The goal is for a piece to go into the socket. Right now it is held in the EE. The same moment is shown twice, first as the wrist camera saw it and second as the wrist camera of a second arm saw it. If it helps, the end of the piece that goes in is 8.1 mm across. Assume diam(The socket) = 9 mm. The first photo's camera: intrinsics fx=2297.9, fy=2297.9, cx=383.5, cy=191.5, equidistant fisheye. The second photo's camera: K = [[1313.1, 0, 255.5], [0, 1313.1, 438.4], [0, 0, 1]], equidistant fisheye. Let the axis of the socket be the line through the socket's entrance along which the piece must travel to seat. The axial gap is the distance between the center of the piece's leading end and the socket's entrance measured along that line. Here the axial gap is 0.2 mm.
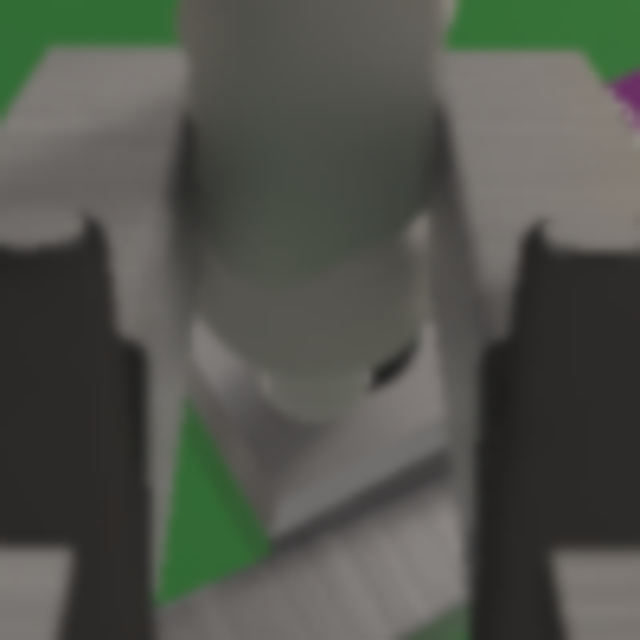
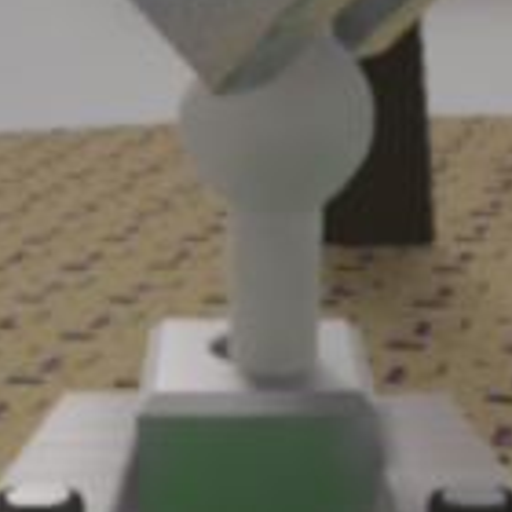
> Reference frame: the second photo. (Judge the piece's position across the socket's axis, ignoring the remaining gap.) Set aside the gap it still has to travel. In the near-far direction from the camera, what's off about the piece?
It's too near the camera.

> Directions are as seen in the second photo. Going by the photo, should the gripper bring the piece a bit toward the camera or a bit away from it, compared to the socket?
A bit away from the camera, 3.8 mm.

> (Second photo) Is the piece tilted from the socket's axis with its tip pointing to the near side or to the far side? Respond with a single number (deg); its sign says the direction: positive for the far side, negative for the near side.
0

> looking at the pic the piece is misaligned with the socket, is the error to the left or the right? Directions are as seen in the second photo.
to the right

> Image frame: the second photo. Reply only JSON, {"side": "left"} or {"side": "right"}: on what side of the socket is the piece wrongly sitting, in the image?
{"side": "right"}

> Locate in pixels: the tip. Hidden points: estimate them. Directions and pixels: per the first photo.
(314,369)

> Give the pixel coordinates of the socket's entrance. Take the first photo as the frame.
(353,330)

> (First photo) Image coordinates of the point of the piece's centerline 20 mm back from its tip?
(315,259)

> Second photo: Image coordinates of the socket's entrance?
(259,345)

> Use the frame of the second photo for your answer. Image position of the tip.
(273,359)

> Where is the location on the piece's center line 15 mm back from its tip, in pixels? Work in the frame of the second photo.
(274,198)

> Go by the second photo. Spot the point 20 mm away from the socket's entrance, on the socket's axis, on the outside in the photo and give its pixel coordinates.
(259,135)

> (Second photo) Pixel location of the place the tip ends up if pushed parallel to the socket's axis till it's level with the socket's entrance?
(273,360)

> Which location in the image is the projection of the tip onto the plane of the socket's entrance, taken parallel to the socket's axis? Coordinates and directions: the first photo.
(314,370)

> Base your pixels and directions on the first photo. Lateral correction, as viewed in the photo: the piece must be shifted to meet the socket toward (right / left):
Right

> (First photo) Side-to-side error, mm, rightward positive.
-2.7 mm
